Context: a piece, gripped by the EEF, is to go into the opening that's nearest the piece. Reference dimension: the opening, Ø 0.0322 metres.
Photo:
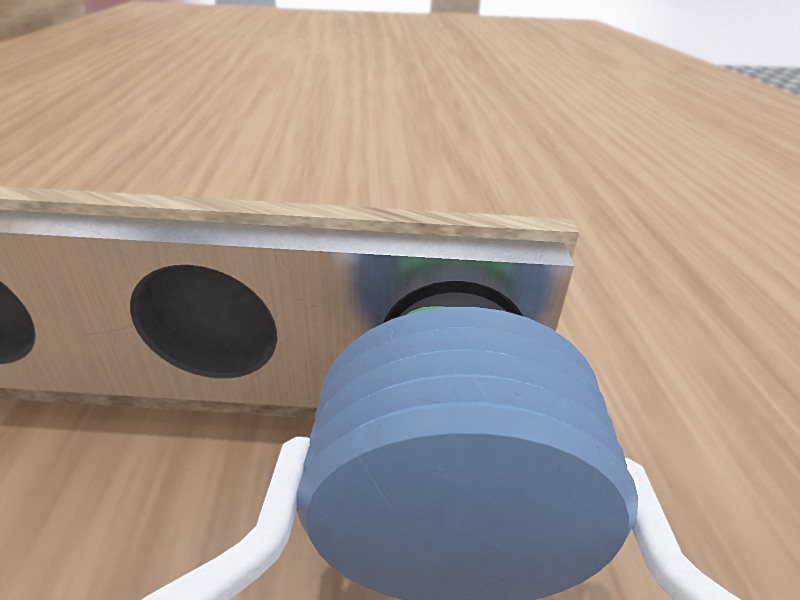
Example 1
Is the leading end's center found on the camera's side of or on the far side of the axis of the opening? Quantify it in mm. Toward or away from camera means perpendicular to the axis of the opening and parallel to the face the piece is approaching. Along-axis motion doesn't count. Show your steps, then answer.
Leading end at (453, 344), opening at (453, 341)
Gap along the axis ≈ 0.5 mm
Pushed straight in, it lands at (453, 342)
Its miss has a component of 1.2 px away from the camera
Scale that way ≈ 3.27 px/mm
Offset = 1.2 / 3.27 = 0.4 mm
So: Far side, 0.4 mm
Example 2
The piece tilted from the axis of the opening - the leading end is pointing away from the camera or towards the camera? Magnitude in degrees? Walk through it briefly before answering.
If it were straight, the piece would be seen about 41° from end-on
It's seen about 41° from end-on
Its rear end leans 41 - 41 = 0°
So: 0 deg
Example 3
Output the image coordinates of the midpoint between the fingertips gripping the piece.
(460, 453)
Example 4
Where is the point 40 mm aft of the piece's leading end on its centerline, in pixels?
(461, 501)
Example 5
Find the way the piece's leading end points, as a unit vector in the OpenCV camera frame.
[0.05, -0.59, 0.81]
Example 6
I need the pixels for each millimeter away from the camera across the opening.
3.3
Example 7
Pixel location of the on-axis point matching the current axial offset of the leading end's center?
(453, 343)
